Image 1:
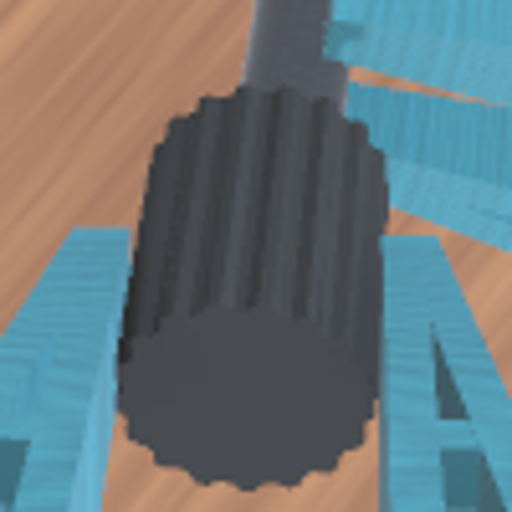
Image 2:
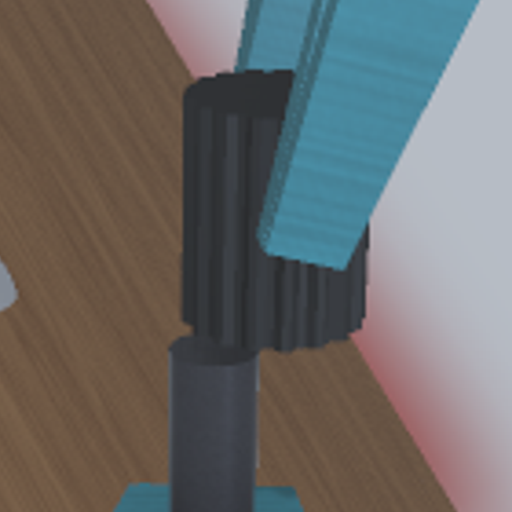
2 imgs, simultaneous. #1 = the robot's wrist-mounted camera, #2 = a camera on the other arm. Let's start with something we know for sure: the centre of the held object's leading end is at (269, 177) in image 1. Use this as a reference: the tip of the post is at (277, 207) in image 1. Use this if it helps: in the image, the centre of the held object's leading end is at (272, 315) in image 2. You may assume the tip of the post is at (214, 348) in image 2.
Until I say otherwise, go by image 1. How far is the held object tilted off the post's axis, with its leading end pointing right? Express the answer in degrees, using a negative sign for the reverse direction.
-1
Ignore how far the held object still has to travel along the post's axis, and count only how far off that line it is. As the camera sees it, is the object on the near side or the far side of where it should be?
the near side
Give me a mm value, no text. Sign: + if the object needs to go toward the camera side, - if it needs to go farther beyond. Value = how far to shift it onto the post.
-5.5
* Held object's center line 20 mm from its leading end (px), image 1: (245, 382)
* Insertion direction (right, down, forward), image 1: [0.05, -0.56, 0.83]
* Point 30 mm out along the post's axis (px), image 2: (218, 33)
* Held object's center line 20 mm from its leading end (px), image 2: (279, 110)
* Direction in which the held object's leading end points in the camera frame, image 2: [-0.04, 0.93, 0.35]
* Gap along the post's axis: 2.9 mm
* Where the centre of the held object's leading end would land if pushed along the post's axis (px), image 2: (272, 344)
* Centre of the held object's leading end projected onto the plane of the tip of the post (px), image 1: (273, 150)
